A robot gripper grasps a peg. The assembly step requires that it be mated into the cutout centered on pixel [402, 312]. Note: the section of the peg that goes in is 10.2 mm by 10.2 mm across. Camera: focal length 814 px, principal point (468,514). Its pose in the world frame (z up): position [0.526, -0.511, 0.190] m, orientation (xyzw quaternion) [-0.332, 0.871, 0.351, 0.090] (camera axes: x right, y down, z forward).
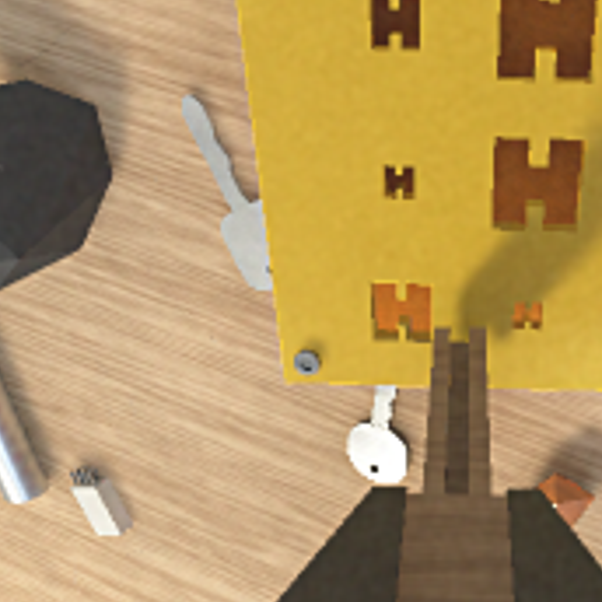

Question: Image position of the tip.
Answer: (459,349)
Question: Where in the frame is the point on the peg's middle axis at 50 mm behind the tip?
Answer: (456,500)
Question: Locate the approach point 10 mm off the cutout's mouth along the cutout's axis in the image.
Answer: (398,334)
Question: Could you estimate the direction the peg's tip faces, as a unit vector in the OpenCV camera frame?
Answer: [0.00, -0.62, 0.78]
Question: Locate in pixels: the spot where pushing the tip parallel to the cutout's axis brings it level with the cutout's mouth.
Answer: (459,342)
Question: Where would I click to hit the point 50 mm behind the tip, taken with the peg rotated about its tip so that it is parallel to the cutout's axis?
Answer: (452,495)
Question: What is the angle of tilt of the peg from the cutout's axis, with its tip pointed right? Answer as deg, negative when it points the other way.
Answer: -1
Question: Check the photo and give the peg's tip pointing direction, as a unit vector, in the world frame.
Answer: [0.34, 0.19, -0.92]
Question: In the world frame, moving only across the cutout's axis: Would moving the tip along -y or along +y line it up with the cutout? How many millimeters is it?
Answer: +y, 0.6 mm
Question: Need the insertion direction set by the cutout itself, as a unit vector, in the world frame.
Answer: [0.32, 0.20, -0.93]
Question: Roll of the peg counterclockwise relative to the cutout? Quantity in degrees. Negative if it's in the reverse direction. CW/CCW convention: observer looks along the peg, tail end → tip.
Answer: 0
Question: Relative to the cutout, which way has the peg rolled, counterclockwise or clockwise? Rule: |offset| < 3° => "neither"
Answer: neither
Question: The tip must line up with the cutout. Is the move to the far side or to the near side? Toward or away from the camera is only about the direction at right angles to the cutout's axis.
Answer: Near side
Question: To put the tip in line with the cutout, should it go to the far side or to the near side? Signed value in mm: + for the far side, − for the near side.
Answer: -4.8
